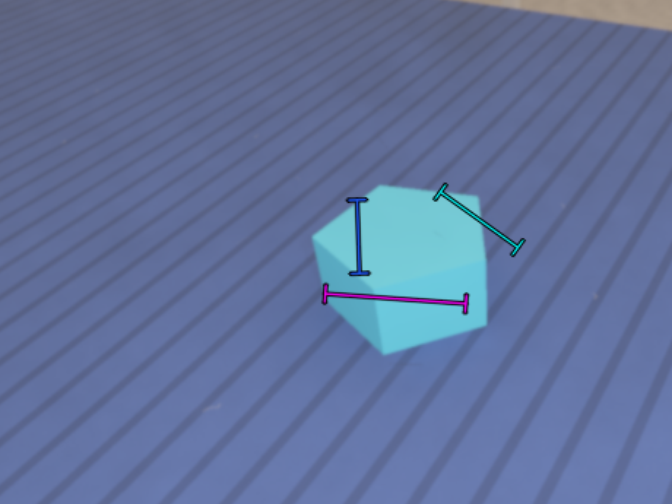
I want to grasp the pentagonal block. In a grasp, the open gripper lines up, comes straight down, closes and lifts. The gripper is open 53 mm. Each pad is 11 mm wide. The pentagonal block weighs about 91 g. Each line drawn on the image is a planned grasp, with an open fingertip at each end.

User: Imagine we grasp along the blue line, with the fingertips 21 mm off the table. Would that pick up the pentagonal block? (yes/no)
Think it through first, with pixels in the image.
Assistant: Open fingertips: (357, 199) and (359, 273)
Way in: a finger hits the pentagonal block at (369, 250).
Answer: no
